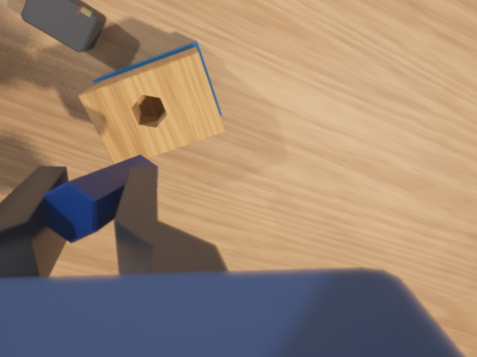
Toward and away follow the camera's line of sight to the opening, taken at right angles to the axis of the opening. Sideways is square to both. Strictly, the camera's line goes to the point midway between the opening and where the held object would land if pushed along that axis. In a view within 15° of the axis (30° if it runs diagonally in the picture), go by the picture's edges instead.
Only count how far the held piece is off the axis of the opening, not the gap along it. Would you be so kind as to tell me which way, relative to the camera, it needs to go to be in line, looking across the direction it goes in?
Toward the camera
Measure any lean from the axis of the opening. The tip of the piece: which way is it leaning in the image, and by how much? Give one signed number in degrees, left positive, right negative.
-18°
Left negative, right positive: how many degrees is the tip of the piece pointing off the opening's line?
18°
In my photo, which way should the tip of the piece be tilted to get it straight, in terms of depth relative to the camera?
Toward the camera
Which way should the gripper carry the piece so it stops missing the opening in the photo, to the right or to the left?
It should carry it to the left.
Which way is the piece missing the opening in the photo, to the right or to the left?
It's missing it to the right.
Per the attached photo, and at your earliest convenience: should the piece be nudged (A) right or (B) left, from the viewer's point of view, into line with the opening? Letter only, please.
B
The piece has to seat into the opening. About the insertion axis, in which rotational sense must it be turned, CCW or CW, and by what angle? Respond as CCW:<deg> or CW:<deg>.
CCW:22
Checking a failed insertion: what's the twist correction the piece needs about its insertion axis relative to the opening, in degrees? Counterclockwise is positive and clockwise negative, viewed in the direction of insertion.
22°
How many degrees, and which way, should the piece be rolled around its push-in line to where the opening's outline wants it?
22° counterclockwise.
